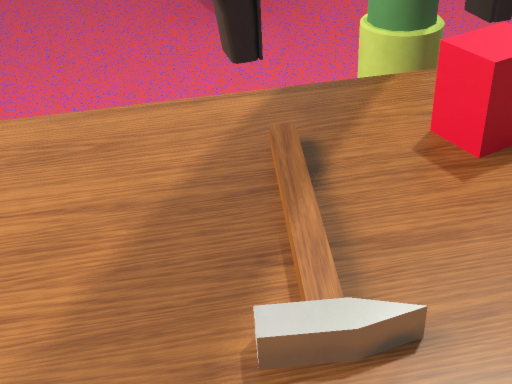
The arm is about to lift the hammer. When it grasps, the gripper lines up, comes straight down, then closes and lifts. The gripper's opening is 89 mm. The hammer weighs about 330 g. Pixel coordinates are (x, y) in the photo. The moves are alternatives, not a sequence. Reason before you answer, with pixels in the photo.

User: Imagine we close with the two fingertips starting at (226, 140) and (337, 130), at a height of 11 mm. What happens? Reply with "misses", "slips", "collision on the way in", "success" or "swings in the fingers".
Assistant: Way in: clear.
The fingers overlap it by 6 mm from their tips.
Width at the pads: 20 mm
Once gripped, the pads press on it head-on.
Weight: about 330 g
Center of mass: (320, 310), 199 mm horizontally from the middle of where it's gripped
That's more twist than the pads can resist.
Answer: swings in the fingers

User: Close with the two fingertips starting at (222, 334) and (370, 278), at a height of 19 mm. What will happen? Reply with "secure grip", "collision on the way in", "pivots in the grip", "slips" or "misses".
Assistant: Way in: clear.
The fingers overlap it by 4 mm from their tips.
They meet a corner or a slope.
That's too steep for friction to hold.
Answer: slips
